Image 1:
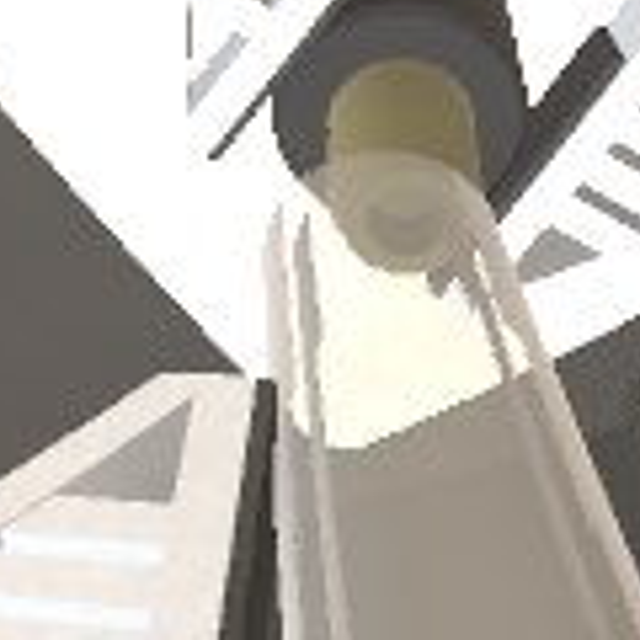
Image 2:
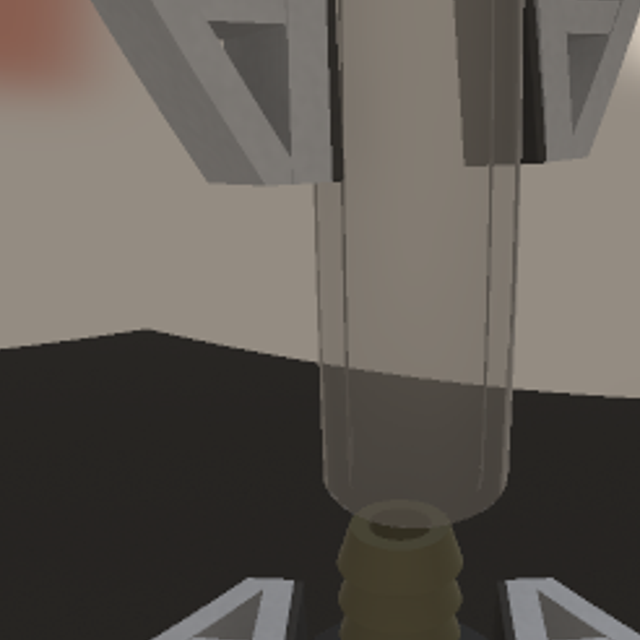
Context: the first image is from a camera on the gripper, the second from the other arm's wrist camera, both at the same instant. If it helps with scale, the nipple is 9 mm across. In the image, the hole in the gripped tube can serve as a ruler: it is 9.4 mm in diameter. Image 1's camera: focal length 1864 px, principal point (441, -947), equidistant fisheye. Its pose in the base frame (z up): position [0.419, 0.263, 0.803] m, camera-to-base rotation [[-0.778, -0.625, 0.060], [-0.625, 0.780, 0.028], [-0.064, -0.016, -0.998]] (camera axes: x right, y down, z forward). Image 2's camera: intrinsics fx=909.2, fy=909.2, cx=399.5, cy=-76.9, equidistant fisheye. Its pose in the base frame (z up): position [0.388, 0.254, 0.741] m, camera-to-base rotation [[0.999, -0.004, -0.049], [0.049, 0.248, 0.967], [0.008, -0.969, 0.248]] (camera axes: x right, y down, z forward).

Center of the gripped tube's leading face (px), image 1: (381, 254)
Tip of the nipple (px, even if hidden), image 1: (406, 223)
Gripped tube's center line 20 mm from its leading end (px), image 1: (417, 421)
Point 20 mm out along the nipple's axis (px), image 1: (417, 410)
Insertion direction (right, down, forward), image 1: [-0.04, 0.15, 0.99]
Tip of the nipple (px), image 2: (400, 523)
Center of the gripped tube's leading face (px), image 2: (415, 475)
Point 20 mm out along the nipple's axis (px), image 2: (400, 267)
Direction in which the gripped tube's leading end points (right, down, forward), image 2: [0.00, 1.00, 0.03]
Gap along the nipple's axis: 3.6 mm
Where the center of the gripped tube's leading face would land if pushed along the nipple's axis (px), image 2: (415, 517)
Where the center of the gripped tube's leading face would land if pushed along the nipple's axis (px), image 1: (380, 225)
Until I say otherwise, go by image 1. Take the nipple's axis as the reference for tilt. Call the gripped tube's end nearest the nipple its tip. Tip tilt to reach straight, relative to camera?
5° toward the camera.
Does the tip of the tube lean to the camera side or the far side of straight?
It leans to the far side, by 5°.
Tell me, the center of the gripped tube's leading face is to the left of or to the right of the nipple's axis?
Left
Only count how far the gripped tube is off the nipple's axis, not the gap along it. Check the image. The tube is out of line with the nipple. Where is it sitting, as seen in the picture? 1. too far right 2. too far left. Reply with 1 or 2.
2
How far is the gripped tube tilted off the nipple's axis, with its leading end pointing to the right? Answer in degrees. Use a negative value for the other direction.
-4
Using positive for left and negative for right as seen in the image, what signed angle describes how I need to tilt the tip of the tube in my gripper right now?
-4°
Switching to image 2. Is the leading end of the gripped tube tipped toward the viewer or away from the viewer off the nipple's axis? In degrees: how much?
6 deg away
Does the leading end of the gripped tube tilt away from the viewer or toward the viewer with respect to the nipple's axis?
Away
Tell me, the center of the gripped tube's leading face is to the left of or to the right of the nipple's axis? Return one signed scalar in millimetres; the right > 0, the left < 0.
+1.1
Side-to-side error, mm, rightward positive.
1.1 mm
